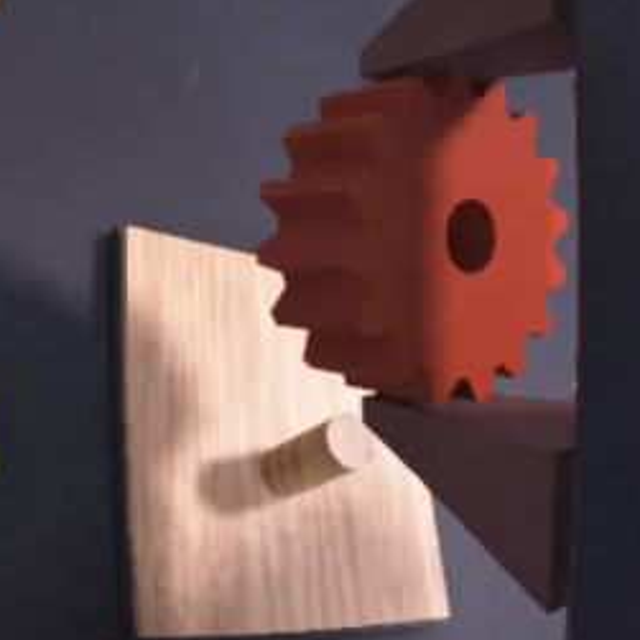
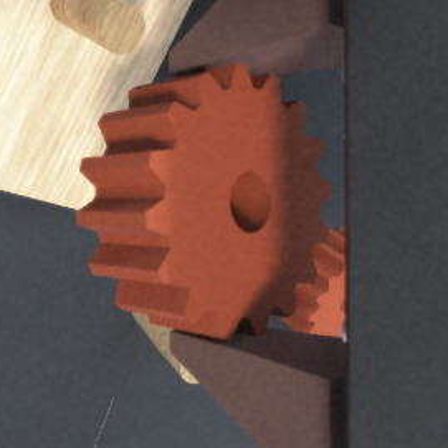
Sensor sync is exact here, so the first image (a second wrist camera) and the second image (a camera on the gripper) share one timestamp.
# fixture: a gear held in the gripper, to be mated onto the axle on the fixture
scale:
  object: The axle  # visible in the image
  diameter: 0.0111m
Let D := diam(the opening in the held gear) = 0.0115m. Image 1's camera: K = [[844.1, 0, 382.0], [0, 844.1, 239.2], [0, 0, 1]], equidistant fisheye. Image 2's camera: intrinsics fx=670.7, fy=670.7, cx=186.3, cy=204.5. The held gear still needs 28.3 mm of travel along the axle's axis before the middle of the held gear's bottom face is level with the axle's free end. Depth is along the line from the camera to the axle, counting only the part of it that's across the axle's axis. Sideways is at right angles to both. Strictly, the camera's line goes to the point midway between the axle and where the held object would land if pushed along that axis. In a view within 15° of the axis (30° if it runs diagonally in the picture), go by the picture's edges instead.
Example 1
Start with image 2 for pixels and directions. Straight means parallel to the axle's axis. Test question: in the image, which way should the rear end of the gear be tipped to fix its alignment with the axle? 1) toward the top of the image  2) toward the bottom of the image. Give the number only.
2
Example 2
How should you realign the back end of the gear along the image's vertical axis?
Tilt it down
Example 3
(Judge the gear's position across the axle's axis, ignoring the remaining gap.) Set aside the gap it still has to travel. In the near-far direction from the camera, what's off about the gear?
It's too far from the camera.
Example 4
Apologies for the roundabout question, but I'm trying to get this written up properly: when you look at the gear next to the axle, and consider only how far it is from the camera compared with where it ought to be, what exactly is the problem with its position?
It's too far from the camera
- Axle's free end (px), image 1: (351, 440)
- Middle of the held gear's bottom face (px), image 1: (381, 236)
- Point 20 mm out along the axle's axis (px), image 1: (422, 406)
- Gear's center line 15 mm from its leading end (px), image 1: (447, 236)
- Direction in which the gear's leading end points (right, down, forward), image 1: [-0.68, 0.00, 0.73]
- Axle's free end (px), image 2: (123, 29)
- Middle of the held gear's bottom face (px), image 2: (179, 202)
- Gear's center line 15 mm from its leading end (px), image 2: (232, 202)
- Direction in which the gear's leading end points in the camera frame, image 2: [-0.68, 0.00, 0.73]
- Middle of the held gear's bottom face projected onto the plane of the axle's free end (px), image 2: (108, 149)
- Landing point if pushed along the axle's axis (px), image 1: (288, 304)
